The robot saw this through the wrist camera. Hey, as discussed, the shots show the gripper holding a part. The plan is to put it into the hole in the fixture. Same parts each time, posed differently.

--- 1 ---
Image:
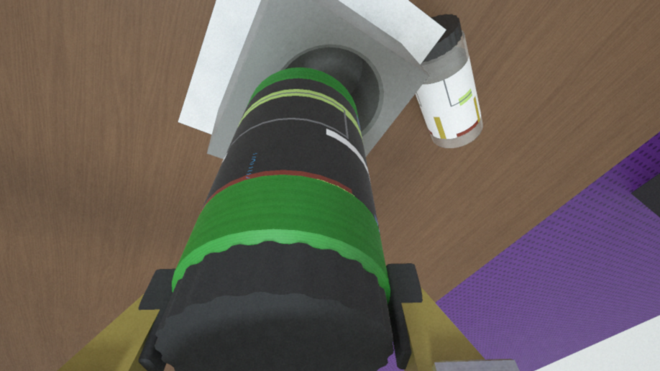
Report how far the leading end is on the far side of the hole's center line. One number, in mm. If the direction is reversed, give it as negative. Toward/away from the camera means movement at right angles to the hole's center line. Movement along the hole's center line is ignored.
0
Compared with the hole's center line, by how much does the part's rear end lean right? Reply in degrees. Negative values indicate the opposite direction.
-6
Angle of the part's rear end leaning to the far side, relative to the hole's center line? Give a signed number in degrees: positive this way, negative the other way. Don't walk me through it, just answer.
-4
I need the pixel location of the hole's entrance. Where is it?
(328, 103)
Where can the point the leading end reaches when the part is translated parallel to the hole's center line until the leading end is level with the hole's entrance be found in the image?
(301, 109)

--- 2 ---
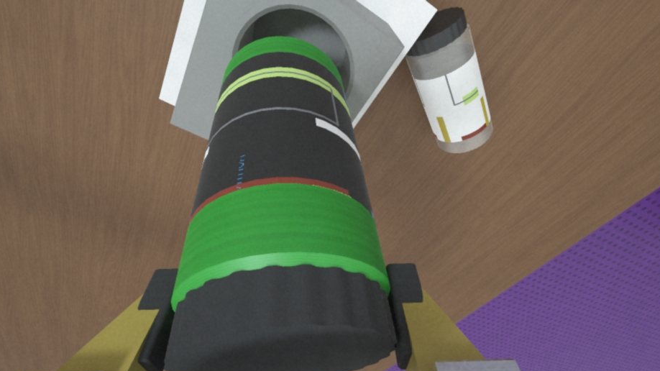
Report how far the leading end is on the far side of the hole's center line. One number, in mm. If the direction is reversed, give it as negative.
5
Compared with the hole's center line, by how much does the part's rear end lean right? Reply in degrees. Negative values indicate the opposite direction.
7
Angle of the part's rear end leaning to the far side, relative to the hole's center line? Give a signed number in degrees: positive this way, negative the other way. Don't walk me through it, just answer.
8
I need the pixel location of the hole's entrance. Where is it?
(294, 74)
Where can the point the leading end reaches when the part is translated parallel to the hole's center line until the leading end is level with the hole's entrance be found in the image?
(287, 82)

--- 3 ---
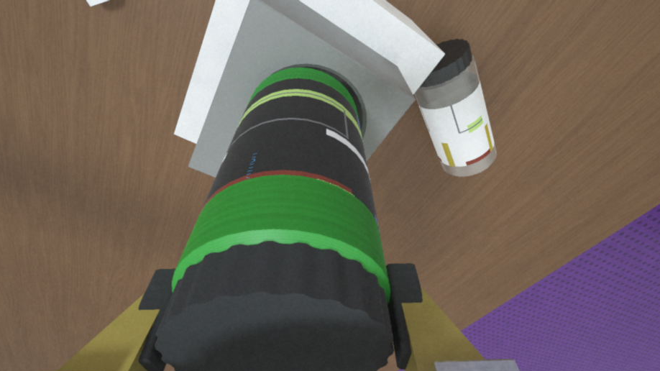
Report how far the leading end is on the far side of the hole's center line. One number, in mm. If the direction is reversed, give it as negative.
-2
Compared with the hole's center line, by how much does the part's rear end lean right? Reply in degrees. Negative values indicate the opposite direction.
0
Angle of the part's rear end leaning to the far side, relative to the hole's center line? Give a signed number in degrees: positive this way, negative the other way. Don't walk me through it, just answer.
0
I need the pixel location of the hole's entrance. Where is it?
(308, 123)
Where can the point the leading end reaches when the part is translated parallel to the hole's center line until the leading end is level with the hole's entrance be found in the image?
(303, 118)

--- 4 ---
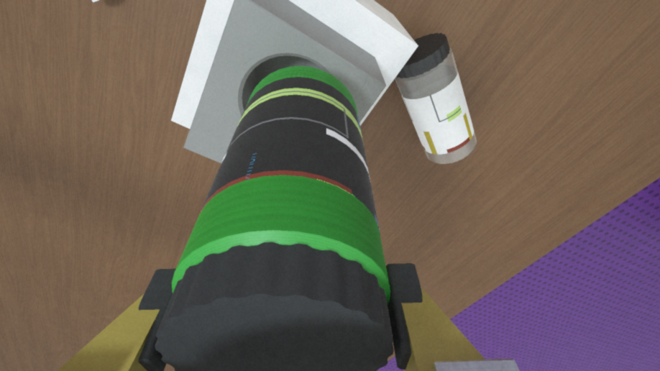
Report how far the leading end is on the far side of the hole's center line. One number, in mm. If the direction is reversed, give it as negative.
-7
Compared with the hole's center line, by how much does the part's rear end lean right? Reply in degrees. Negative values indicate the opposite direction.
0
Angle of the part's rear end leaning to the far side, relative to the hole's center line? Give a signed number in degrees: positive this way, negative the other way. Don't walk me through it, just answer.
0
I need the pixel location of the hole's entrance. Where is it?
(291, 107)
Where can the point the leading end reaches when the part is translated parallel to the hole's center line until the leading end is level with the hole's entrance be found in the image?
(305, 98)

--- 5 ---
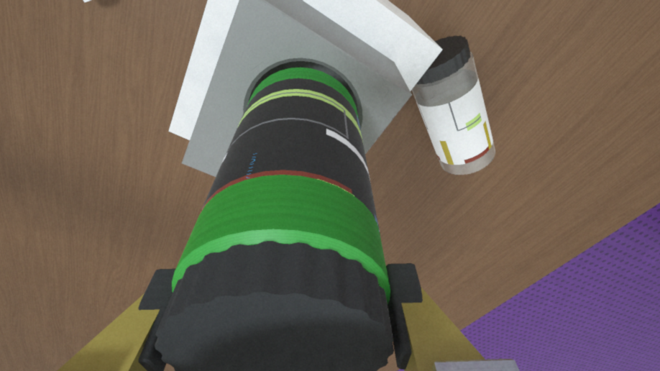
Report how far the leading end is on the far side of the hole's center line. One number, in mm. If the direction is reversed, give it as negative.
0
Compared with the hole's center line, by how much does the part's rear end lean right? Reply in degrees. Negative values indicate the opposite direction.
0
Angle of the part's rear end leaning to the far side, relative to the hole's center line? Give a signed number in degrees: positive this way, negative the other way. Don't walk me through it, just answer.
0
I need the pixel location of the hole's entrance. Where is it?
(303, 119)
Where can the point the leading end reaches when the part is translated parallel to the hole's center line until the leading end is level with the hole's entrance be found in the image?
(303, 119)
